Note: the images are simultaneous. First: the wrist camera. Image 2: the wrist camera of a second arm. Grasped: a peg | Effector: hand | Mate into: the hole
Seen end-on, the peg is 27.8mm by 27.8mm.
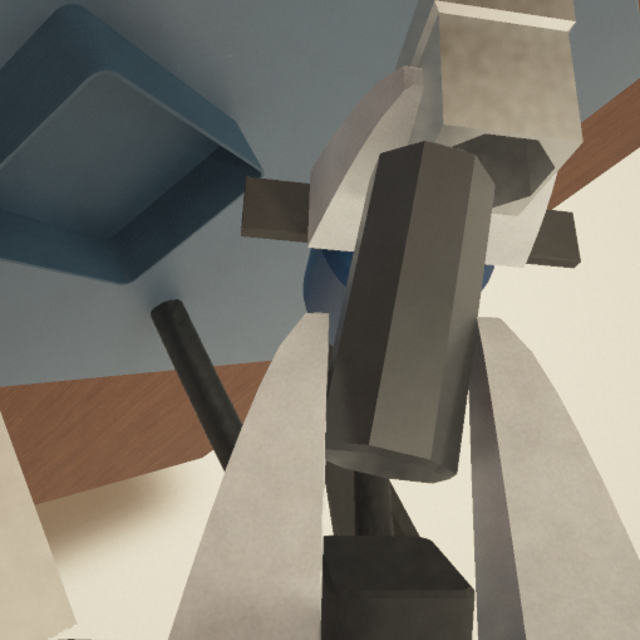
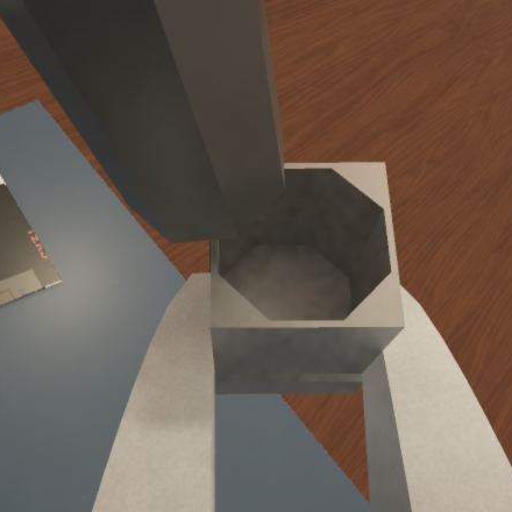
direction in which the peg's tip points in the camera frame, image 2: [0.20, 0.33, 0.92]
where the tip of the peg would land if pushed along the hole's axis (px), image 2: [208, 201]
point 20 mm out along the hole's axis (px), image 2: [318, 179]
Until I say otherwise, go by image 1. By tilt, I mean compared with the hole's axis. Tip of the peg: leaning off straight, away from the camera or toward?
Away
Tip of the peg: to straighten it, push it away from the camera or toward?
Toward
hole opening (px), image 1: [485, 175]
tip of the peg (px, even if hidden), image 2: [206, 173]
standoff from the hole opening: 9.1 mm
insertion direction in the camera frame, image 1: [0.03, -0.94, 0.33]
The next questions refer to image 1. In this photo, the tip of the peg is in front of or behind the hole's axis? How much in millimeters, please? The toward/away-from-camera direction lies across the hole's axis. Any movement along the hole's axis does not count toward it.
14.8 mm in front
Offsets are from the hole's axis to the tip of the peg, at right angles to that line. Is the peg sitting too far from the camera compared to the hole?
No
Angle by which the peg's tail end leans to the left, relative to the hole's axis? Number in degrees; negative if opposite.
+10
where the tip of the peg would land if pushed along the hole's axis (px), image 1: [429, 147]
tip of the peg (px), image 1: [430, 178]
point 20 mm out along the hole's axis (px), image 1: [489, 243]
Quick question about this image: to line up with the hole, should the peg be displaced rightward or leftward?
It should be displaced rightward.
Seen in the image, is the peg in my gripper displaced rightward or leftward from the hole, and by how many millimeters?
Leftward, 13.2 mm
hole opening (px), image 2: [302, 240]
